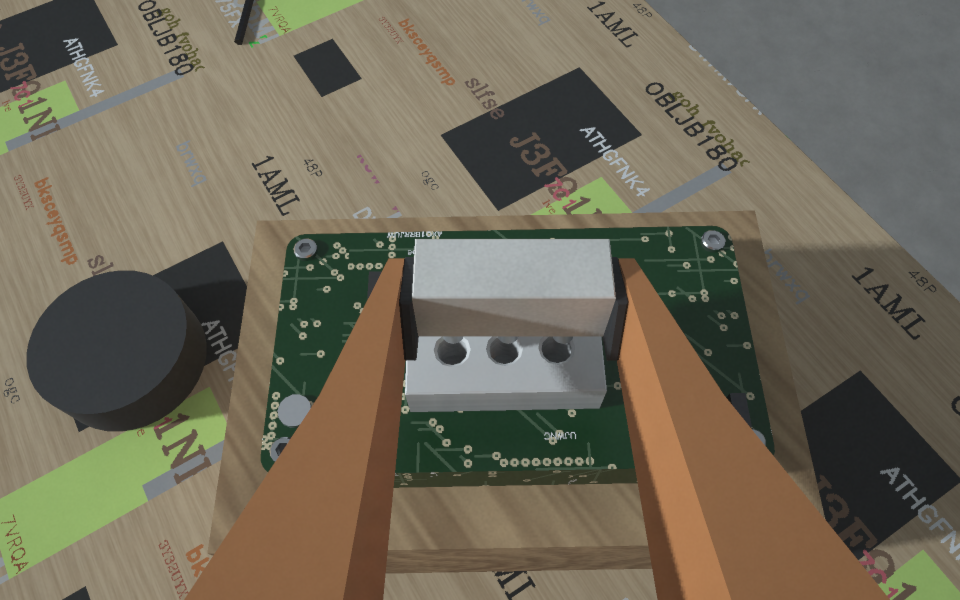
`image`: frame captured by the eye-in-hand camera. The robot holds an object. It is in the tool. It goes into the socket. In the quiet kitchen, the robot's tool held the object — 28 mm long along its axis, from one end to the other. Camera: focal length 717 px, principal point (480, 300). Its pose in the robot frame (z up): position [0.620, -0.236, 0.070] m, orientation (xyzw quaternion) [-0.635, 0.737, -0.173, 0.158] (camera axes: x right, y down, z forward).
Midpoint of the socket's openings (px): (504, 348)
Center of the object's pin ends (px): (508, 334)
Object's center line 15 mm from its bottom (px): (510, 300)
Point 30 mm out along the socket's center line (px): (507, 287)
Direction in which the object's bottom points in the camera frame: [0.00, 0.49, 0.87]
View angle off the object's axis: 27°
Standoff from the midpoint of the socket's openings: 8.1 mm
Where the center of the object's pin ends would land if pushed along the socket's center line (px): (507, 348)
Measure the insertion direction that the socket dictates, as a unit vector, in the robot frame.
[0.00, 0.00, -1.00]
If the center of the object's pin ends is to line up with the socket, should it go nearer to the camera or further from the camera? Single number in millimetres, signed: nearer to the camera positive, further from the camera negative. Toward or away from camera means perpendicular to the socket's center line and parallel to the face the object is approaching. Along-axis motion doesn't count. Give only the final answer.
0.0
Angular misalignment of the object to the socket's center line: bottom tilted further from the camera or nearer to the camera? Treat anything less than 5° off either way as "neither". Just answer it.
neither
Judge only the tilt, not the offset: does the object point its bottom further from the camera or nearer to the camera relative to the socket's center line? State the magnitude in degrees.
2° nearer
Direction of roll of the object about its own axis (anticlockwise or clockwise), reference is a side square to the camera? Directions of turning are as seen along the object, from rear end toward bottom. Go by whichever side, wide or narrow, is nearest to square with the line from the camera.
Anticlockwise
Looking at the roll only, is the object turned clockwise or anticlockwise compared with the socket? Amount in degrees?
1° clockwise
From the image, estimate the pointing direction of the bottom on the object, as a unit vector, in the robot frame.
[-0.04, 0.02, -1.00]
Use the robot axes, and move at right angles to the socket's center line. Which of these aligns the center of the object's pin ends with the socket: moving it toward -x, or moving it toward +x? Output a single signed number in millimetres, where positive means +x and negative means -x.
+0.1
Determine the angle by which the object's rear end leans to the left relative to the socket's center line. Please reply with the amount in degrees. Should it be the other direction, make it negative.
-1
